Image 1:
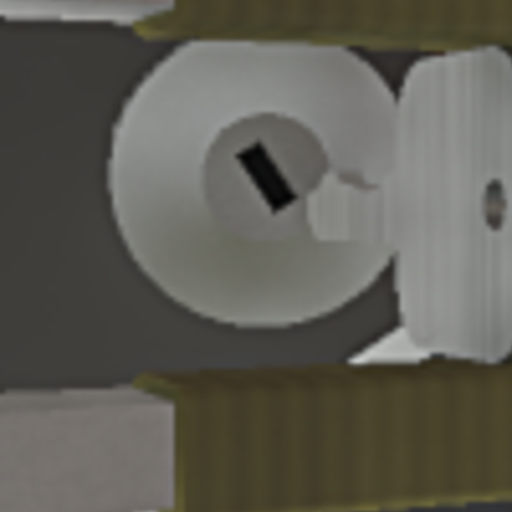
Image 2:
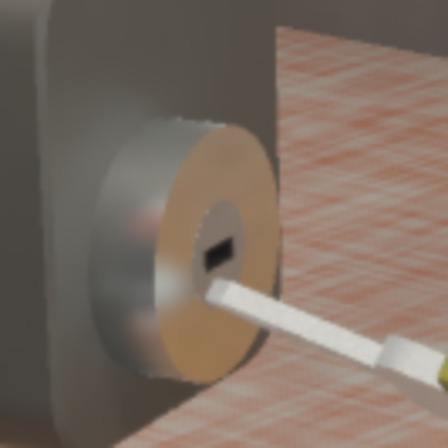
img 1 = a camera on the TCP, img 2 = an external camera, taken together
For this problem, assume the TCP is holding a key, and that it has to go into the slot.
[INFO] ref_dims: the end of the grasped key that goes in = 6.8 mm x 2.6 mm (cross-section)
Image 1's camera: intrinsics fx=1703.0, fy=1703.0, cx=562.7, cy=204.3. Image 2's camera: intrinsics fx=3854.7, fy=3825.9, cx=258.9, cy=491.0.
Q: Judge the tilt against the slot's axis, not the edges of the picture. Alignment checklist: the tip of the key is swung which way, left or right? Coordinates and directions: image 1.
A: left
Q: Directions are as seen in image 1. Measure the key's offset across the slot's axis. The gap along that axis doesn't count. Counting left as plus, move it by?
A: 5 mm
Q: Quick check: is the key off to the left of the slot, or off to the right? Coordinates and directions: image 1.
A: It's off to the right.
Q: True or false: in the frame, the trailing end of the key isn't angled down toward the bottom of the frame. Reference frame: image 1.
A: True
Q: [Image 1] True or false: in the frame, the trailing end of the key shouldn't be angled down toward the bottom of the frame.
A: False
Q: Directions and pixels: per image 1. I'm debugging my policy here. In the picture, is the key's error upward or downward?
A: Downward
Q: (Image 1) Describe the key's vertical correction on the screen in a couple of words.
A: Move it up
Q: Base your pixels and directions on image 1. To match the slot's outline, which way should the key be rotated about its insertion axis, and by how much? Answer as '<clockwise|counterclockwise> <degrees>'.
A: counterclockwise 34.1
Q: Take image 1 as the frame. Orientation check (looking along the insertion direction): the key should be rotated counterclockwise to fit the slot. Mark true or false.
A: True
